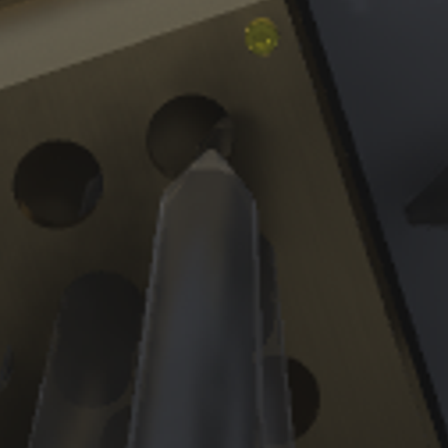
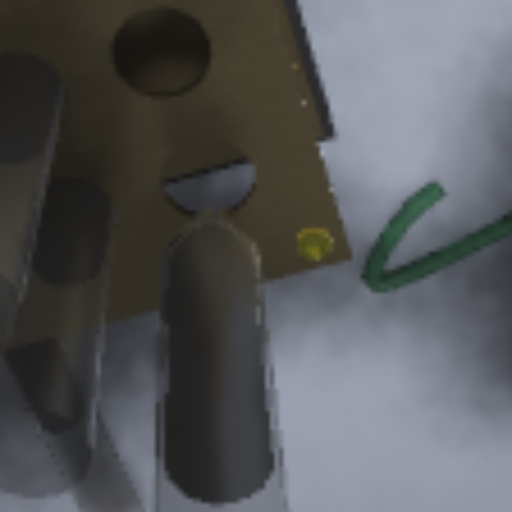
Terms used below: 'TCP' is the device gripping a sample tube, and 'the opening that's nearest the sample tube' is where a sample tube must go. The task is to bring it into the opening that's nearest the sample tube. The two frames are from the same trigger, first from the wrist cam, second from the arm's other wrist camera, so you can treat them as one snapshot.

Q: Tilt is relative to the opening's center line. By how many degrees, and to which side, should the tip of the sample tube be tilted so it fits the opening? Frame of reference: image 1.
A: 2° to the left
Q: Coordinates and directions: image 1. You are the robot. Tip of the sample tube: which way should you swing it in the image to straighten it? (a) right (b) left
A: b
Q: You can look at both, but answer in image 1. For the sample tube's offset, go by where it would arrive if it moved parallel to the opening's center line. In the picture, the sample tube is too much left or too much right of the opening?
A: Too much right
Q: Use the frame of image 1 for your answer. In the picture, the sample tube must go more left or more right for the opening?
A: More left
